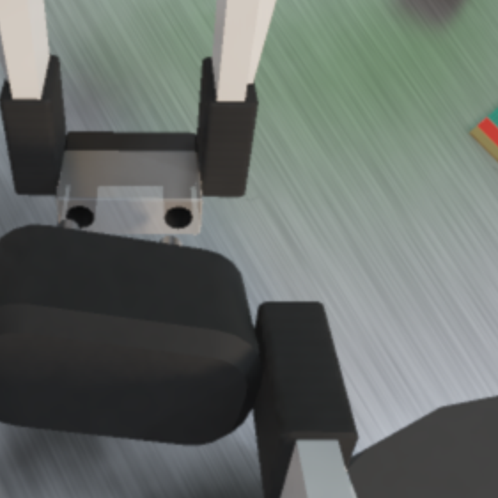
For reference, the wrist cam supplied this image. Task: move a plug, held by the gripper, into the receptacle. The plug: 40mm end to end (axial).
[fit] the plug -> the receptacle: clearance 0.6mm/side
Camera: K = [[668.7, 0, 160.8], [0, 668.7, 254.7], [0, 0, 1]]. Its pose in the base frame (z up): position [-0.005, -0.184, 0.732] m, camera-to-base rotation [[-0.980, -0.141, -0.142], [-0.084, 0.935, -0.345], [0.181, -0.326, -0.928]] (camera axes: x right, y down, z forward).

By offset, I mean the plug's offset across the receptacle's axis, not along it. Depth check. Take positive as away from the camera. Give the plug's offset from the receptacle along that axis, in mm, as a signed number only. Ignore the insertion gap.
-1
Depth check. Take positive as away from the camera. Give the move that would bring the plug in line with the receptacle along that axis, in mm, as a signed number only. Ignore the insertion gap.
+1
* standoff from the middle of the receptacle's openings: 7 mm
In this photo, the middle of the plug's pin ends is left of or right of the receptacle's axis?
left
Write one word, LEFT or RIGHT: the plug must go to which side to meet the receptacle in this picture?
RIGHT
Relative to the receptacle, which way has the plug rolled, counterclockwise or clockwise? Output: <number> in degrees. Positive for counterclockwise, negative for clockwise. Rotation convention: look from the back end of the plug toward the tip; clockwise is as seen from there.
-10
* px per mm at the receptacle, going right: 5.2
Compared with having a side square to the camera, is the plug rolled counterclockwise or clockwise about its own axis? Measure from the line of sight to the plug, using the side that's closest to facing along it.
clockwise
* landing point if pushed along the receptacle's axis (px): [120, 211]
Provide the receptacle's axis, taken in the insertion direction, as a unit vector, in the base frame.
[0.00, -0.88, -0.47]
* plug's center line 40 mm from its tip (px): [111, 392]
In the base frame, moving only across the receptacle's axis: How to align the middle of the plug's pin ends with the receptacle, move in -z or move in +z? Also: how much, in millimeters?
-z, 1 mm
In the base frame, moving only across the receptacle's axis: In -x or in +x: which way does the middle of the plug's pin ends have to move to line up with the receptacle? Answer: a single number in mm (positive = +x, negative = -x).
-2
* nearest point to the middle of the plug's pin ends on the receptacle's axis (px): [128, 242]
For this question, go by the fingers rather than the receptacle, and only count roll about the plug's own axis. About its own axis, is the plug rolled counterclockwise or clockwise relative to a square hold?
clockwise
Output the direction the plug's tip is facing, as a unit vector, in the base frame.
[-0.02, -0.80, -0.60]
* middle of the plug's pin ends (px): [119, 236]
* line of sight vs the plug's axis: 31°
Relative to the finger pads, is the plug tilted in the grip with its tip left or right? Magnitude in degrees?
left, 1°
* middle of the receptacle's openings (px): [129, 217]
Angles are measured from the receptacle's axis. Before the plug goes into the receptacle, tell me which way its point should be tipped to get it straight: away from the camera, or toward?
Toward
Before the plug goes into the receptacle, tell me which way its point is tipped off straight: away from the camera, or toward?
Away
